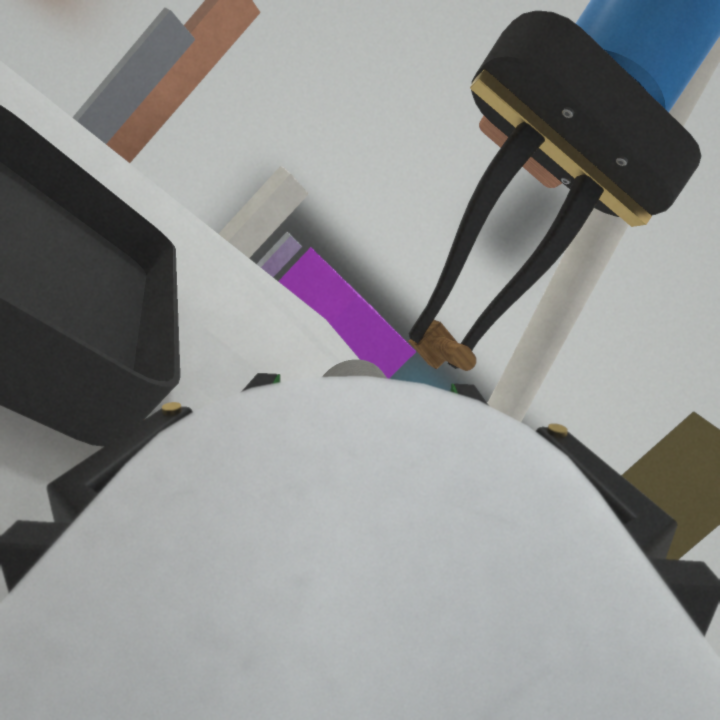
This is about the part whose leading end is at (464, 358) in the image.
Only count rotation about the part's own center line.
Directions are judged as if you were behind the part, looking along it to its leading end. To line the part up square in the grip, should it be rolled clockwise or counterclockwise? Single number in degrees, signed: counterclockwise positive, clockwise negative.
-15
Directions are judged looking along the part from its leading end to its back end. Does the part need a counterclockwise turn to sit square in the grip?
yes
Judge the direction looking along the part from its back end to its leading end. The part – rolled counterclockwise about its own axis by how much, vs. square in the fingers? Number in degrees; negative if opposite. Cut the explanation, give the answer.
15
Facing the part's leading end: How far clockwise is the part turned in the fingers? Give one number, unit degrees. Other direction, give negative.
15
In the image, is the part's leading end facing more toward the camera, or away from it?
toward
